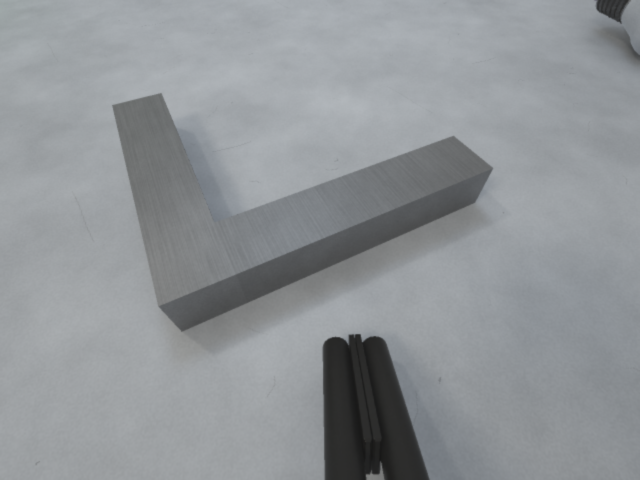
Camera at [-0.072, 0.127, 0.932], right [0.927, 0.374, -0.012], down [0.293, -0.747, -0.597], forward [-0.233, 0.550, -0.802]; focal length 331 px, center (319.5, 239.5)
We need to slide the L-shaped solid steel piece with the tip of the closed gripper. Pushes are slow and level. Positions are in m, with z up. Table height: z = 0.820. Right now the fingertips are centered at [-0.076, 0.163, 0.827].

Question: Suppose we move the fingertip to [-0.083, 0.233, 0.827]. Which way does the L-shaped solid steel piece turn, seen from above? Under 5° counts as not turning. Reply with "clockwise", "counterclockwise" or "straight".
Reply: counterclockwise

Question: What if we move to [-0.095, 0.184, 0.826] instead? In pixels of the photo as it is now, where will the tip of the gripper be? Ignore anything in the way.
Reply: [323, 278]

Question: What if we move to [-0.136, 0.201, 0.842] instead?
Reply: [240, 187]

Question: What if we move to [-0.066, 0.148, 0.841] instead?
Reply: [376, 399]

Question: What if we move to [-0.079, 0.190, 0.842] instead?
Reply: [372, 254]

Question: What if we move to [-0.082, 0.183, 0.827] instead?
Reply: [354, 290]
